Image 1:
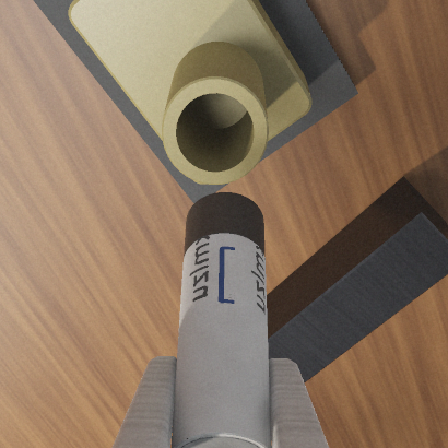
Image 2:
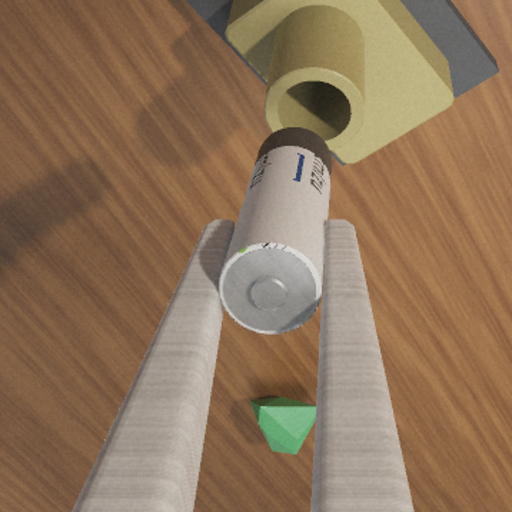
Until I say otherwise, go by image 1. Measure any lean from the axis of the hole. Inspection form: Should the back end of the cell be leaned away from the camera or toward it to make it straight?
The back end should be leaned 16° toward the camera.

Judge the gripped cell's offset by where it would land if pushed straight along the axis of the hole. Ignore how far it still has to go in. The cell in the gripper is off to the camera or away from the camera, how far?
Away from the camera, 7 mm.

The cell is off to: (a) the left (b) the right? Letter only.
b

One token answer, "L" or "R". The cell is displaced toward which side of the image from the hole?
R
